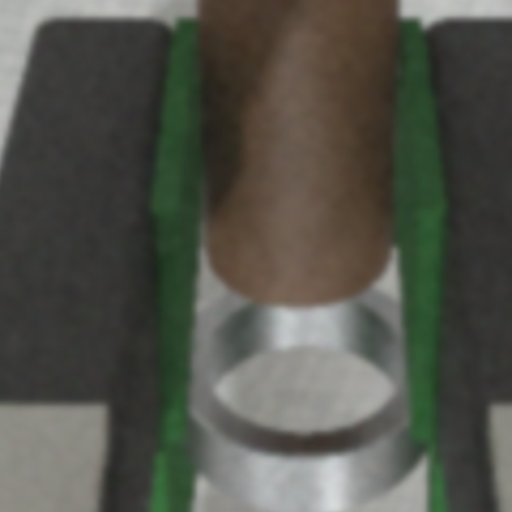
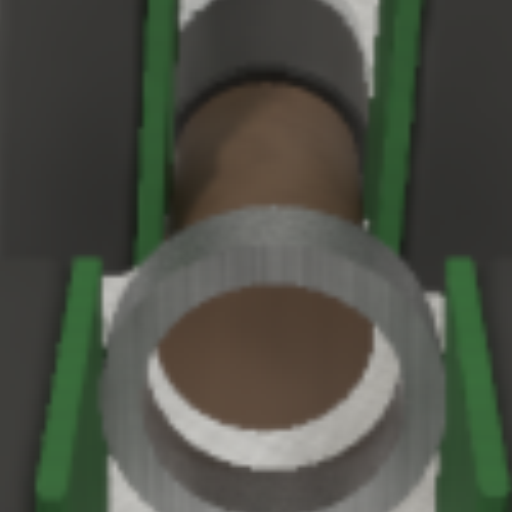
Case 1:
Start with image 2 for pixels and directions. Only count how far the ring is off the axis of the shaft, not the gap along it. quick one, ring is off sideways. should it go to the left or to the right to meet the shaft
to the left

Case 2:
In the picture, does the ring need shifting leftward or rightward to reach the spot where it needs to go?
It needs shifting leftward.

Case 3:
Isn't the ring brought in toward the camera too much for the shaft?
Yes

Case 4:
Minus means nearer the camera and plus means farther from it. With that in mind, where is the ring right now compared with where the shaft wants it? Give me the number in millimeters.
-3.7 mm
